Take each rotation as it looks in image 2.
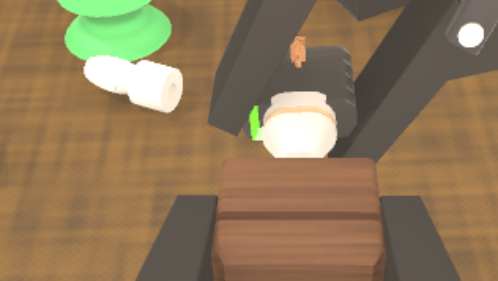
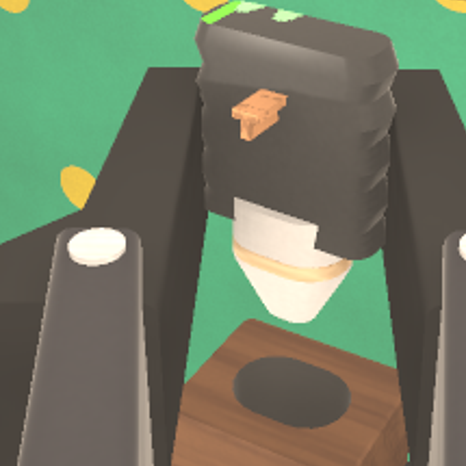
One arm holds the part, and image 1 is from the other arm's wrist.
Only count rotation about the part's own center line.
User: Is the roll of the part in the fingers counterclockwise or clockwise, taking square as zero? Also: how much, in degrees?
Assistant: 32° clockwise
